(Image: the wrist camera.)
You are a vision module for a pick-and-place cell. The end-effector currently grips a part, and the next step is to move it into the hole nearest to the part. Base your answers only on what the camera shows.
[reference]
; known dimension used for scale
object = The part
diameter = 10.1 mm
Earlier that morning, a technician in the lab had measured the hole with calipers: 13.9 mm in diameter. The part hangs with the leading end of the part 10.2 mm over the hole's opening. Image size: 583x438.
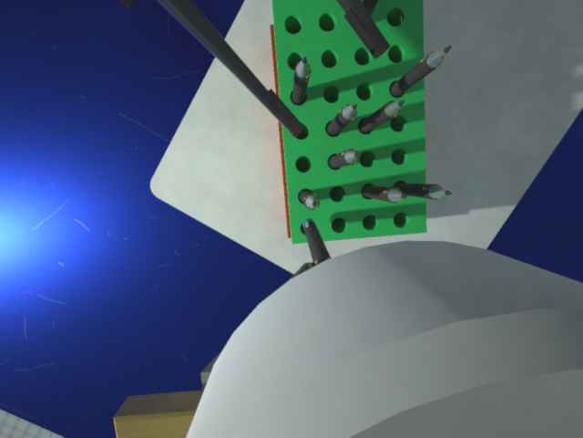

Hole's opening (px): (308, 227)
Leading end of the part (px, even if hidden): (308, 223)
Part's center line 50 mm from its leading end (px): (315, 241)
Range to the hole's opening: 25.9 cm
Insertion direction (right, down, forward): [-0.03, -0.14, 0.99]
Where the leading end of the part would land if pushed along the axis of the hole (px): (307, 222)
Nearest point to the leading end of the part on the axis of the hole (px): (309, 229)
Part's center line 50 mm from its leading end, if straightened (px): (314, 235)
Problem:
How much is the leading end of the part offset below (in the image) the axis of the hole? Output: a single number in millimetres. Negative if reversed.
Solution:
-5.1
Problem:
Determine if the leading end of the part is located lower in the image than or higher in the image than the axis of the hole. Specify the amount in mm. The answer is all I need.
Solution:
Higher, 5.1 mm
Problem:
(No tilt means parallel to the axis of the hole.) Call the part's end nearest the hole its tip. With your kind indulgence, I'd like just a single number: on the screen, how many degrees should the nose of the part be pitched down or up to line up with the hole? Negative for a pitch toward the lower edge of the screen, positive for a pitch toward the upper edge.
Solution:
-5°
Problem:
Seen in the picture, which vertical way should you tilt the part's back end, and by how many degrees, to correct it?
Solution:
Up, 5°
